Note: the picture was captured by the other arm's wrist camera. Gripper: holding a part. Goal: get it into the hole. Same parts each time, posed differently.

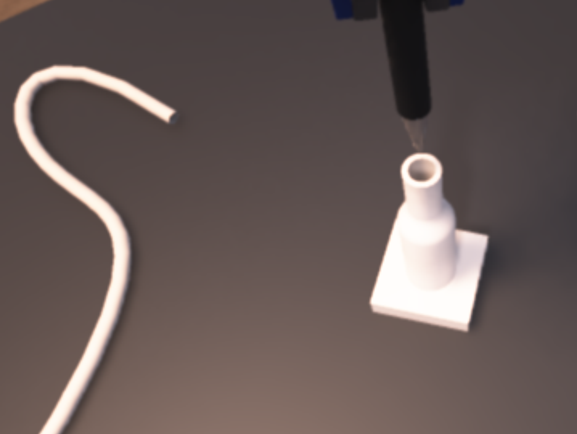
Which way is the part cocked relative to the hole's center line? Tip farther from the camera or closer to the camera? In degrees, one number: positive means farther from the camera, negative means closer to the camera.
1.5

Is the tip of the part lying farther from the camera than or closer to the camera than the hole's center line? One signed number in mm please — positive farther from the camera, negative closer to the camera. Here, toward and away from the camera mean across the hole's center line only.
0.2

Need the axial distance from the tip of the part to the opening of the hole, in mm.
11.7 mm

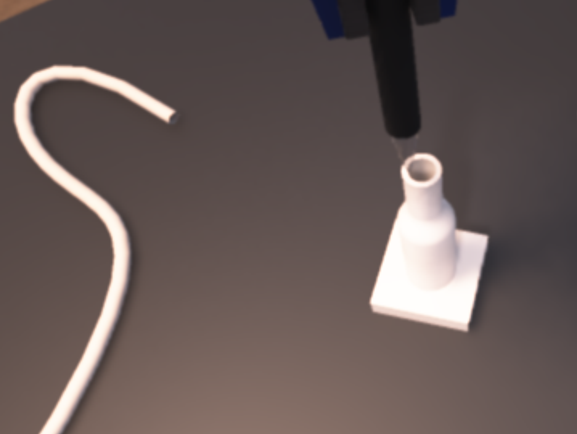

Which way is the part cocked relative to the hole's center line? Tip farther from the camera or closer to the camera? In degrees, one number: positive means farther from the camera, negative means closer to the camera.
0.1

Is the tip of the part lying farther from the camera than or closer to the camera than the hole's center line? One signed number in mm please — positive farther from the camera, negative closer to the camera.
-8.8

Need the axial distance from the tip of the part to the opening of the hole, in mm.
14.1 mm

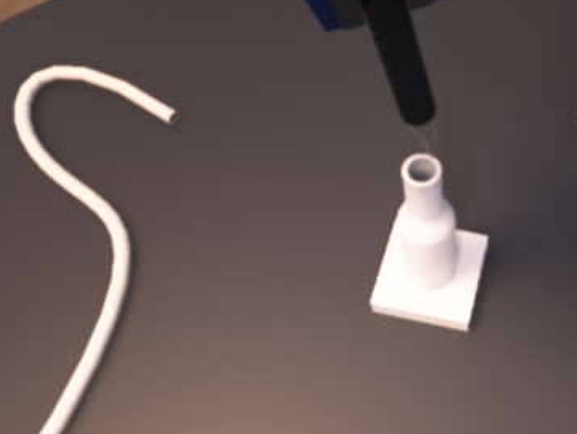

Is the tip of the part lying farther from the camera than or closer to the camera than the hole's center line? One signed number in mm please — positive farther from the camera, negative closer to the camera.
-4.8

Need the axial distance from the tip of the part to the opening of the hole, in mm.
14.9 mm

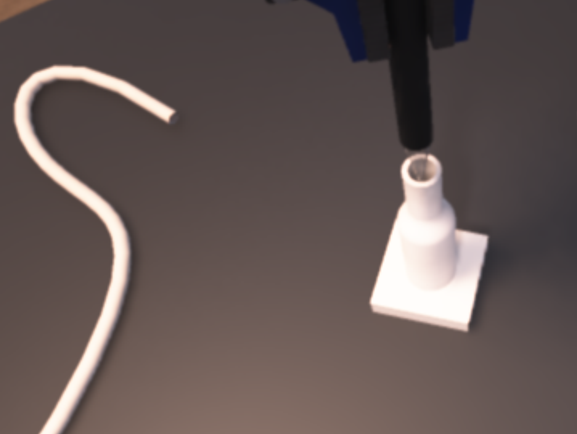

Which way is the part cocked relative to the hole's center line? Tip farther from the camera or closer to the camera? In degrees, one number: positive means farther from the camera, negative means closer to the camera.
0.0

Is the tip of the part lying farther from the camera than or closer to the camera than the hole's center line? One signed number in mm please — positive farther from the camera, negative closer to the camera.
-3.7

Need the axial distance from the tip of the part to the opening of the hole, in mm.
0.1 mm

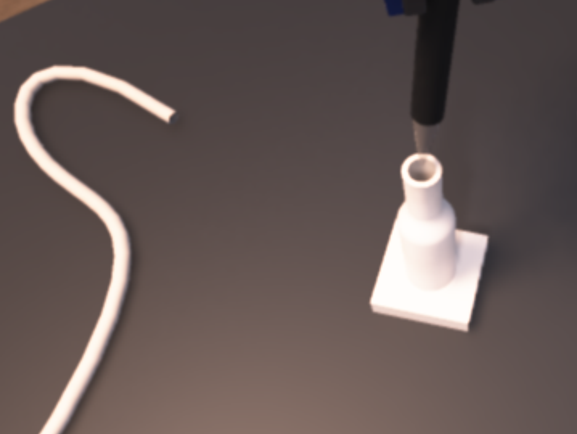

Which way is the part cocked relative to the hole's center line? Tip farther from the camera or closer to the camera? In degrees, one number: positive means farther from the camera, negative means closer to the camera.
-6.2

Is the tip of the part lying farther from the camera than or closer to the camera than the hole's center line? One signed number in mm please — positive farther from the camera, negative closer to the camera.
0.2

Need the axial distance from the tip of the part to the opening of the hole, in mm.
3.7 mm
